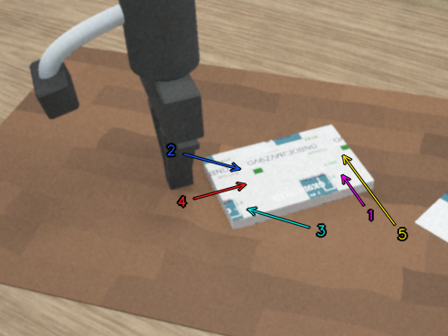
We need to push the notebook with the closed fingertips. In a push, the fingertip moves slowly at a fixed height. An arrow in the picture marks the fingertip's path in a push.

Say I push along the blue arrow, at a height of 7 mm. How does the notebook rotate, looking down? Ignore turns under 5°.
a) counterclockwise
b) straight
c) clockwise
a
